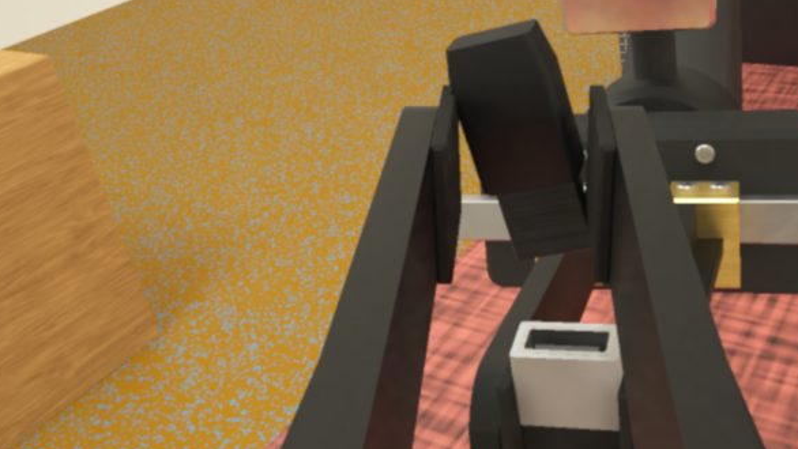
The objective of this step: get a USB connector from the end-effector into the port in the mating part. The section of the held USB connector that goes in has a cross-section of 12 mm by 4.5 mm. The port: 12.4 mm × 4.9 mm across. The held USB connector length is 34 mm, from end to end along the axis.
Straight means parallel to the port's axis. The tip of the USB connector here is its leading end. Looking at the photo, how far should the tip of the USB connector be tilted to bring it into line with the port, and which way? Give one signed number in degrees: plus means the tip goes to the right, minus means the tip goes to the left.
-10°
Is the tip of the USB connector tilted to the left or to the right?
The tip is tilted to the right.
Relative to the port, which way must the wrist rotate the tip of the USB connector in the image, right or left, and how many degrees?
Left, 10 degrees
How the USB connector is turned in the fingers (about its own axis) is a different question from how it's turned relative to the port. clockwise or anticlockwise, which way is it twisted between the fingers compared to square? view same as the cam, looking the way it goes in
clockwise
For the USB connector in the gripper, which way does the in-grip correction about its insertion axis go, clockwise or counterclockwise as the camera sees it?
counterclockwise
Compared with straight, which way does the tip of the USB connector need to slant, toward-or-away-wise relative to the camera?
Away from the camera
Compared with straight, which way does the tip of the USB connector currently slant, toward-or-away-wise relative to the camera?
Toward the camera
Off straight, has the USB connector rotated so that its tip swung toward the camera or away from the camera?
Toward the camera
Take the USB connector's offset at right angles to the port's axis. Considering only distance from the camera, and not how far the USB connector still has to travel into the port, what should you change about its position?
Move it closer to the camera
